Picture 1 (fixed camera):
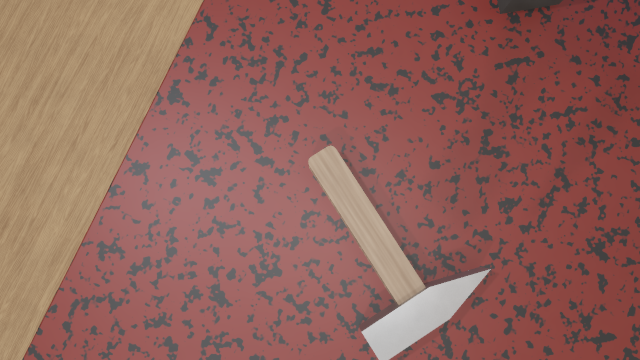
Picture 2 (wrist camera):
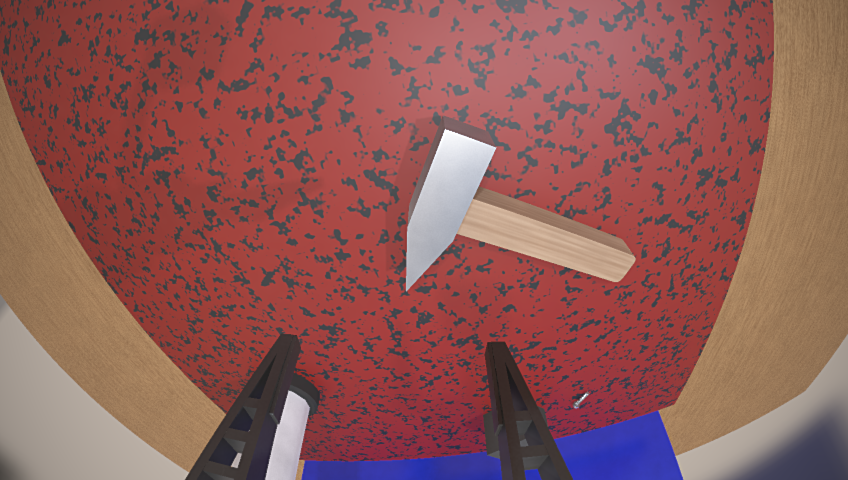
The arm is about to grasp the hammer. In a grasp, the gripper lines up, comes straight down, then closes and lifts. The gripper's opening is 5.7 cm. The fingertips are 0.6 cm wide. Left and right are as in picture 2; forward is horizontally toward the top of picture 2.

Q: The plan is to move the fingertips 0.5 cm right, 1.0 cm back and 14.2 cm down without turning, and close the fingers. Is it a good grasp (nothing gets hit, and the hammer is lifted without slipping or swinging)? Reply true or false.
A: false

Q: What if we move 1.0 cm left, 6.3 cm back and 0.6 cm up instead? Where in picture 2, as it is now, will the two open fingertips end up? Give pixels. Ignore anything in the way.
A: (310, 440) and (443, 448)

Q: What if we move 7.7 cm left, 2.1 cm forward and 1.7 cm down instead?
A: (125, 251) and (244, 257)
